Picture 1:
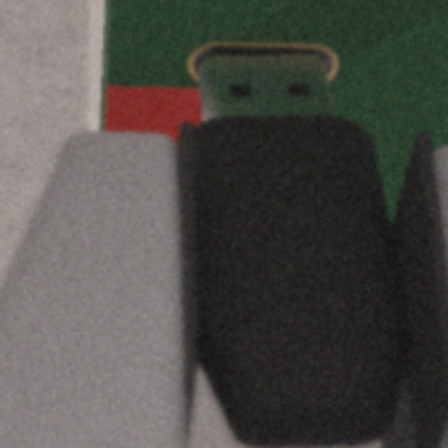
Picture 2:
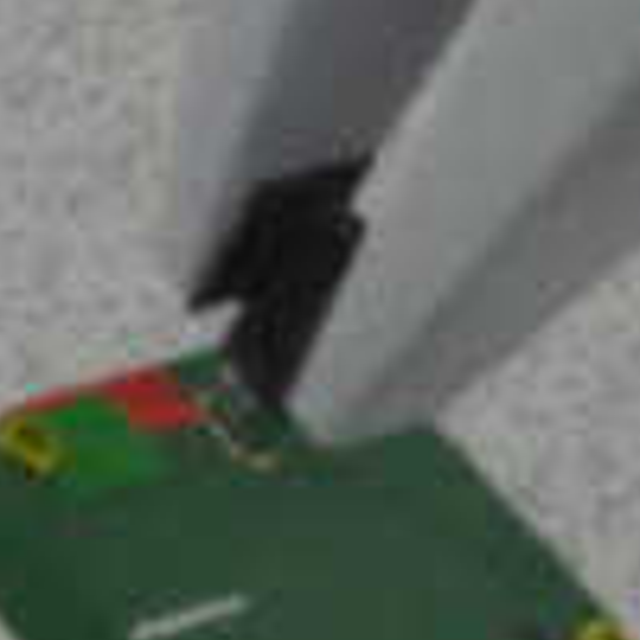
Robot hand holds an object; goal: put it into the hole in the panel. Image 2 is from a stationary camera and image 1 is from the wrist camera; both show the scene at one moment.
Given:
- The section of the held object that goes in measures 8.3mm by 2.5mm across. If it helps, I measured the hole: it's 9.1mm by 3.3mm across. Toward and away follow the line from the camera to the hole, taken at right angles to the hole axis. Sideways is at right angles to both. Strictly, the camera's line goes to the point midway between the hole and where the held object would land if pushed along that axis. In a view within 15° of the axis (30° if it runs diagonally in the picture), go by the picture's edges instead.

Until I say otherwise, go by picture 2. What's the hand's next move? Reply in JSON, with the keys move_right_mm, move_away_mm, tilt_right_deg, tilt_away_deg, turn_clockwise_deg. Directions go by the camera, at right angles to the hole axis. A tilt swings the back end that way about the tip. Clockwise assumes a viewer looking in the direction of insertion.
{"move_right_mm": 0.1, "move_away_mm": -0.2, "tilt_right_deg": -2, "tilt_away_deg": 1, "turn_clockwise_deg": 0}
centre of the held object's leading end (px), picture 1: [261, 66]
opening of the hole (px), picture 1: [263, 65]
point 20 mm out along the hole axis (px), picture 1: [284, 313]
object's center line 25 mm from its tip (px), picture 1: [307, 390]
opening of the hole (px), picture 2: [233, 430]
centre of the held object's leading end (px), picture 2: [235, 427]
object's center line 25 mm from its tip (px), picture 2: [348, 254]
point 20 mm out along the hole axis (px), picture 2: [319, 287]
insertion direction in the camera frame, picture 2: [-0.32, 0.76, 0.57]
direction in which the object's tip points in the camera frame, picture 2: [-0.34, 0.73, 0.60]
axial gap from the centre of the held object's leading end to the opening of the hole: 0.3 mm
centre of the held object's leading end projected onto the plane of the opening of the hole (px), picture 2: [234, 429]
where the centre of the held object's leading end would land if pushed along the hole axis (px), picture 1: [261, 63]
